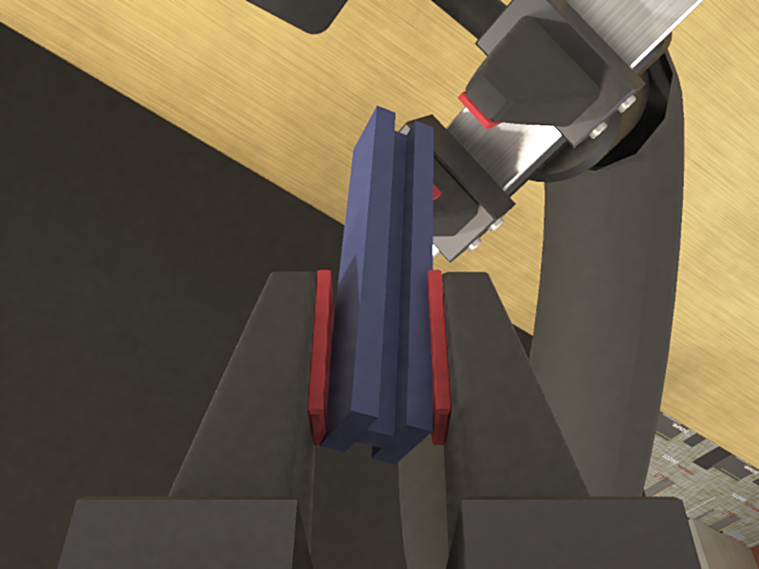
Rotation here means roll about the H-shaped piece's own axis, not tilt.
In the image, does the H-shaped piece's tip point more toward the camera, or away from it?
away

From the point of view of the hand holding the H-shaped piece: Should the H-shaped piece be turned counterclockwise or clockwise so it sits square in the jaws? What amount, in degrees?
counterclockwise, 23.8 deg
